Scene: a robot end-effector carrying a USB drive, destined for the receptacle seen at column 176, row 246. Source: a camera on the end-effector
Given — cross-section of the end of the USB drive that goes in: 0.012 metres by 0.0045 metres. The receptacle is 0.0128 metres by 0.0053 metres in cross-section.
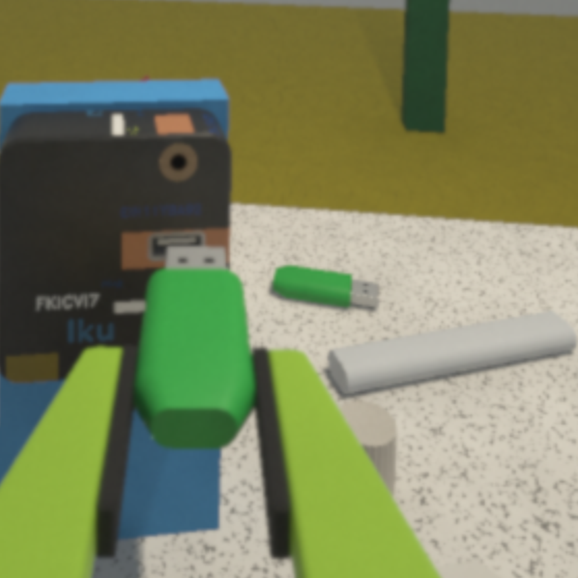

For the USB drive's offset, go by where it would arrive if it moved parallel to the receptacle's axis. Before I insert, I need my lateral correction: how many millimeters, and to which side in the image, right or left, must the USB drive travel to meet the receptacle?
3.7 mm, left
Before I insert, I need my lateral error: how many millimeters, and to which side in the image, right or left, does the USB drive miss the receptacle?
3.7 mm, right
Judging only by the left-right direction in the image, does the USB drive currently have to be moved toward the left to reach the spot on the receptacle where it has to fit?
Yes
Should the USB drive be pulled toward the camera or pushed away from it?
pushed
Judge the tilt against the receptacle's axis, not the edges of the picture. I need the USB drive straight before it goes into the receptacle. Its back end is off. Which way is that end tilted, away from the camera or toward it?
Toward the camera.
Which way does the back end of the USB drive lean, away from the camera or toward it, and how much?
Toward the camera, 3 degrees.
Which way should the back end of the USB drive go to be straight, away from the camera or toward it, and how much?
Away from the camera, 3 degrees.
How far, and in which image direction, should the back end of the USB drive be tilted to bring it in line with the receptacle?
7° to the right
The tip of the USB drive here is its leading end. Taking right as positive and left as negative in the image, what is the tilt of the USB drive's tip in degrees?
7°
